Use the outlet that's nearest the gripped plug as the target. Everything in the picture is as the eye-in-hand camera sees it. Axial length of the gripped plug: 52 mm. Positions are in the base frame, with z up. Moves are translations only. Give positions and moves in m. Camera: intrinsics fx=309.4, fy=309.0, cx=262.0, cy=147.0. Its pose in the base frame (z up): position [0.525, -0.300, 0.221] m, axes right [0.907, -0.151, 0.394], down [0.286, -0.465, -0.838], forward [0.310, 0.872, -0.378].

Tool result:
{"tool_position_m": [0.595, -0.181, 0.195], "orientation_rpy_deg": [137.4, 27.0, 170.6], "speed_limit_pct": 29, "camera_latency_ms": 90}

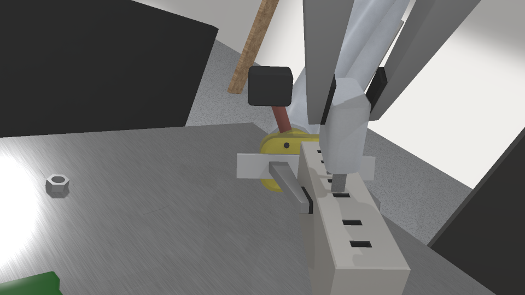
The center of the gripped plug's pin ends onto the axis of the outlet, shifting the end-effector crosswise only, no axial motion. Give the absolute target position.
[0.596, -0.183, 0.195]

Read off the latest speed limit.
29%
